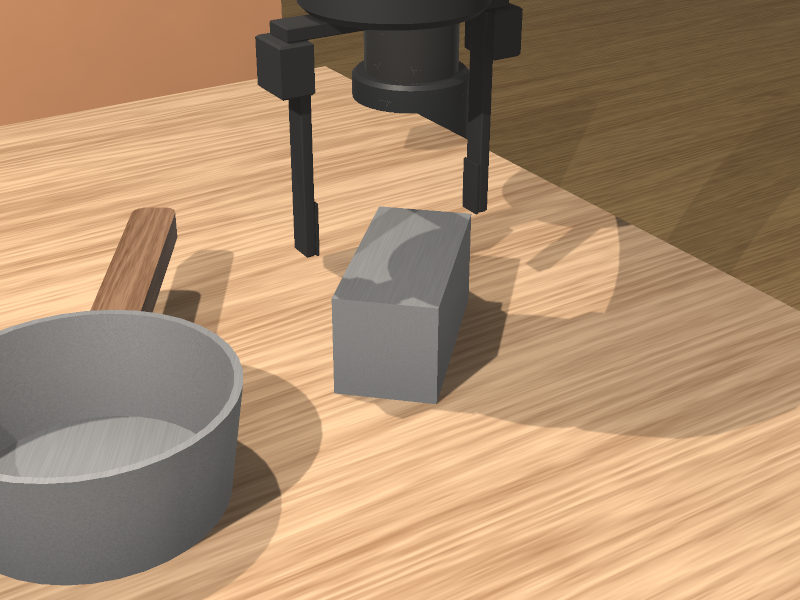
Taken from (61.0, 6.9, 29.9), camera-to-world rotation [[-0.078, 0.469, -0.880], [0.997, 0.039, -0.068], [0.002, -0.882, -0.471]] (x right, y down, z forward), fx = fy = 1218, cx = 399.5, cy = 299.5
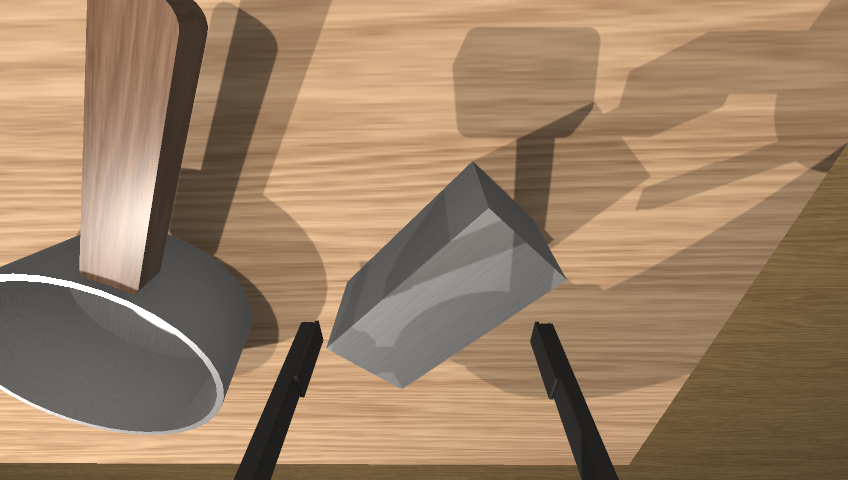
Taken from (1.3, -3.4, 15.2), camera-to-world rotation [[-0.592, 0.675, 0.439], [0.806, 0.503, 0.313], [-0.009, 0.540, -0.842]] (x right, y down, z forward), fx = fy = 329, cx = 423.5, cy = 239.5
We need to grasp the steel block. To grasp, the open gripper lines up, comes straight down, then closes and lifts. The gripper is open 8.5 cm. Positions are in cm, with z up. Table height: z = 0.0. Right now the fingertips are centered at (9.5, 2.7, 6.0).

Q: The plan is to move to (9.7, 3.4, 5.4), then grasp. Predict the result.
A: The fingers miss it, and close on air.
